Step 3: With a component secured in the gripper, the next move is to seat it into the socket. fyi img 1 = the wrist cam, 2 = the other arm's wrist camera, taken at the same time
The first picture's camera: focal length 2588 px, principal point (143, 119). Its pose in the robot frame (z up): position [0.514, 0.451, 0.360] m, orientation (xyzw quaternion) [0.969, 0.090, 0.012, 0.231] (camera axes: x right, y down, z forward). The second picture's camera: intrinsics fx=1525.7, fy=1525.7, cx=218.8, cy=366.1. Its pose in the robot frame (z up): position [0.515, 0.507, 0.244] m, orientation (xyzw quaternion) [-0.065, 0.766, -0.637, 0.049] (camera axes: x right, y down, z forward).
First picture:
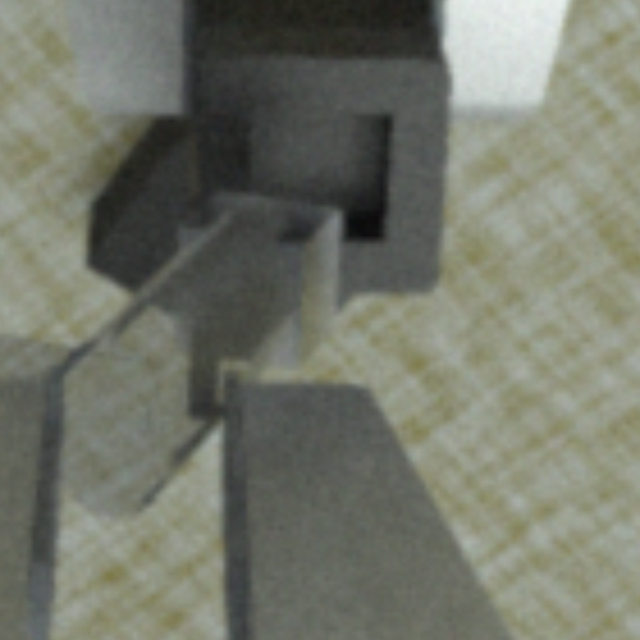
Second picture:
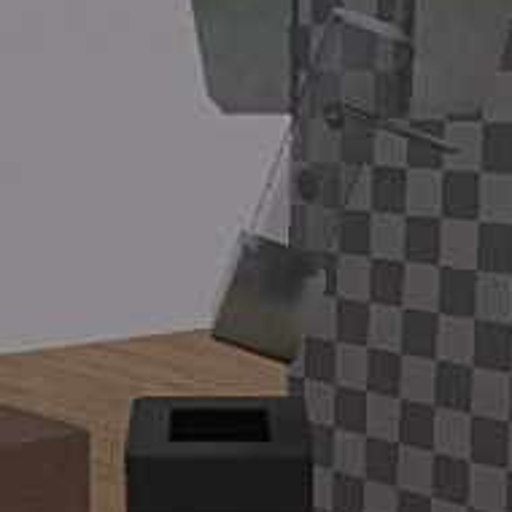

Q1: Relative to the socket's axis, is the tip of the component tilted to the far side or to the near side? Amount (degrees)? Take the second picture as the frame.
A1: far side, 3.7°
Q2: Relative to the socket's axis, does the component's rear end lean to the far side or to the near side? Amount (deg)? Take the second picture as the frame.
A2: near side, 3.7°
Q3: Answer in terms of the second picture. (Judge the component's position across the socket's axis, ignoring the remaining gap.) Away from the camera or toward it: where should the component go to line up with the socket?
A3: Toward it
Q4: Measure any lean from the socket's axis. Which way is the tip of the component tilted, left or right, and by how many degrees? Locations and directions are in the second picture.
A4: Left, 19.9 degrees
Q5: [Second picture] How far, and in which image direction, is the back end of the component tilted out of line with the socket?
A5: 19.9° to the right
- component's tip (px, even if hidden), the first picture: (280, 255)
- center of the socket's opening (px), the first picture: (319, 177)
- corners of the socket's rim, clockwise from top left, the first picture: (252, 111), (393, 114), (385, 243), (248, 240)
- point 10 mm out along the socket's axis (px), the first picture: (328, 238)
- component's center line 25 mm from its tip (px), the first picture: (139, 399)
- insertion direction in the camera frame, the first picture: [0.01, -0.35, 0.94]
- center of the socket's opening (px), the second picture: (219, 424)
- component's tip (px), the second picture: (249, 338)
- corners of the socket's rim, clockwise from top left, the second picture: (170, 408), (267, 408), (270, 441), (167, 441)
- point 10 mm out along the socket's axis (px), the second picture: (219, 316)
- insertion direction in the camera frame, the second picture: [0.00, 0.96, 0.29]
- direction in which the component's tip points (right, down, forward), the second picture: [-0.34, 0.88, 0.34]
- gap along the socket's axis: 7.3 mm
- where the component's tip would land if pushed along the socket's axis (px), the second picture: (249, 416)
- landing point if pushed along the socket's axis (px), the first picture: (275, 210)
